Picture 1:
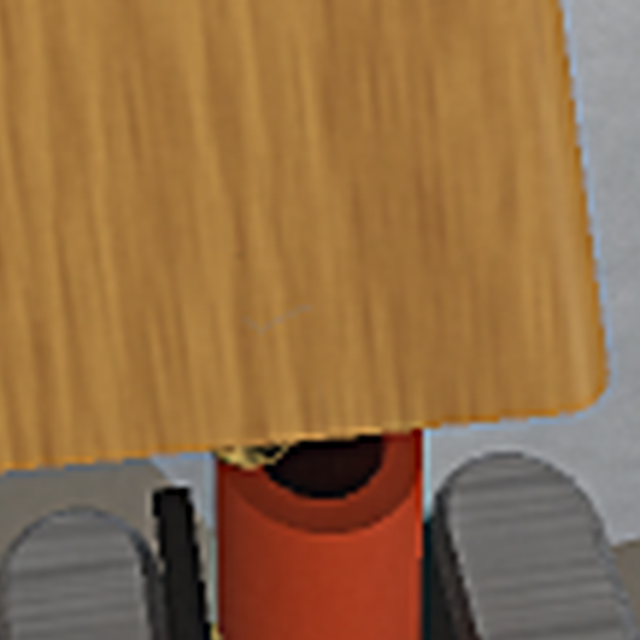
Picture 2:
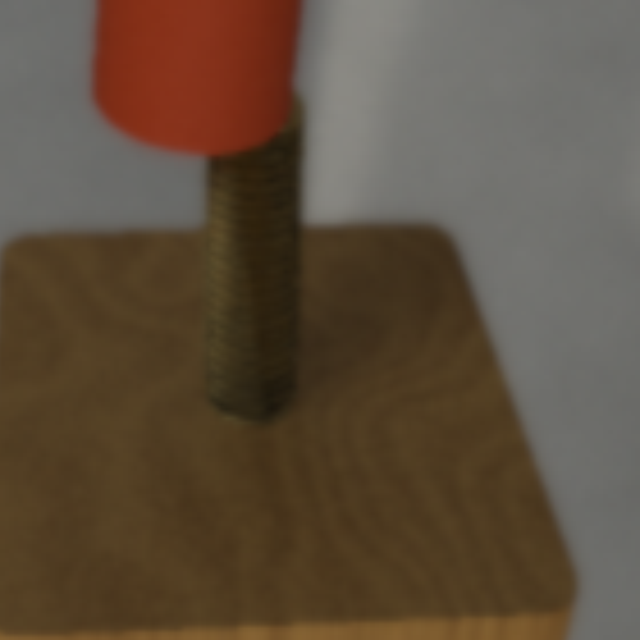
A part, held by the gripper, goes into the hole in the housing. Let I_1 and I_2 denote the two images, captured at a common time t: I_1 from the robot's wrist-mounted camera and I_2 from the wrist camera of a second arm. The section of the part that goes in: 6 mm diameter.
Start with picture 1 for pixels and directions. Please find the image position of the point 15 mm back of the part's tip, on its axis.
(222, 226)
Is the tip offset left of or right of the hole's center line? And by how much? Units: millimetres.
Left, 4 mm
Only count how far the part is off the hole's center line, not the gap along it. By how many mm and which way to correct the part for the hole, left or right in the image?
4 mm right
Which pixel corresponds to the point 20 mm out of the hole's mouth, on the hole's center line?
(316, 159)
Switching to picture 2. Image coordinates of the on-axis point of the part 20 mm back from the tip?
(250, 382)
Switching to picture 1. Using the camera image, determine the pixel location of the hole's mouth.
(317, 433)
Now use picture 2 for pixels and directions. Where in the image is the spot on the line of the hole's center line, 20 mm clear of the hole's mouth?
(165, 369)
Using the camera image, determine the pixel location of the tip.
(255, 102)
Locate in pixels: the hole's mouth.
(191, 92)
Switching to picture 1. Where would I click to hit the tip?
(246, 419)
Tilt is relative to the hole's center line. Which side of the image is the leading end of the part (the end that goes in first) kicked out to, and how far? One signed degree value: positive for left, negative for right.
-4°
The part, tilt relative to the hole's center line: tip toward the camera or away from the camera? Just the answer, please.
Away
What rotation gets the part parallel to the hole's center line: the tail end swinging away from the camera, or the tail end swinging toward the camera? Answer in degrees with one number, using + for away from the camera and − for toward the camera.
2
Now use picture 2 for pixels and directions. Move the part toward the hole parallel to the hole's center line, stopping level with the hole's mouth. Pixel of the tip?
(257, 90)
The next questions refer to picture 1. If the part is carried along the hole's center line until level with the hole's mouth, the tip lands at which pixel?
(246, 429)
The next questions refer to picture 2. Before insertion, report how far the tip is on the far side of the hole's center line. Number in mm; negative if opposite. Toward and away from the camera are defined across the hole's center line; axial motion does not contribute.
1
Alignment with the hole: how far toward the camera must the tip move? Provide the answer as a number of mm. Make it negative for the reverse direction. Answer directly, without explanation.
1
